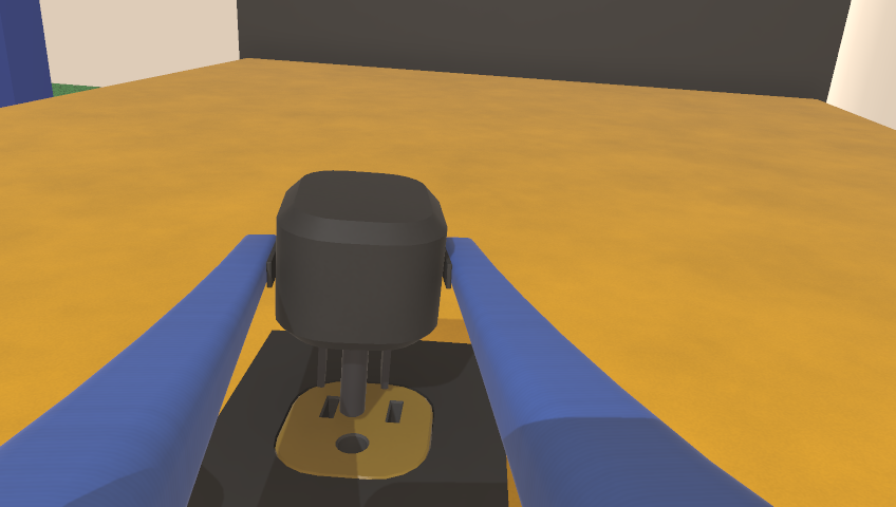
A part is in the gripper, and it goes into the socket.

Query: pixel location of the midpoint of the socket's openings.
[357, 424]
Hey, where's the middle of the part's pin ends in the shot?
[352, 394]
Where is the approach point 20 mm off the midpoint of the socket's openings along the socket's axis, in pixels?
[358, 329]
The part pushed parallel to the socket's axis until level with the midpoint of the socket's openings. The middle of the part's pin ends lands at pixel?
[352, 401]
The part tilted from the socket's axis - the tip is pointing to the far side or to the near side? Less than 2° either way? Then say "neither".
neither
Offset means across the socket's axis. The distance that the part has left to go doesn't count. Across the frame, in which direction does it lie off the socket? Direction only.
left
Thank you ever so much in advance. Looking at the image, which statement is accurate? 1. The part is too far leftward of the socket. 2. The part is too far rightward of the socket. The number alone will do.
1
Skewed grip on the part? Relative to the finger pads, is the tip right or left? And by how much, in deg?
Left, 2.5°
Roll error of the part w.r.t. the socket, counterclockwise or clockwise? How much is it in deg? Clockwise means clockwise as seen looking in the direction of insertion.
Counterclockwise, 9.0°
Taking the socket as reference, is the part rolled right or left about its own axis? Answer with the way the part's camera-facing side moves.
Right
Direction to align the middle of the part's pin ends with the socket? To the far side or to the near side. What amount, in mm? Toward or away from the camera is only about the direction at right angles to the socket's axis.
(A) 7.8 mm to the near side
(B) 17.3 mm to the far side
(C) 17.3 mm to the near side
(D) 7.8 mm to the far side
A
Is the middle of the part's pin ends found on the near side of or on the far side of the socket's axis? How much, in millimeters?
Far side, 7.8 mm
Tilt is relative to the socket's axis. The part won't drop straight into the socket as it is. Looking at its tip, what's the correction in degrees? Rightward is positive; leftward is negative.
+2.6°
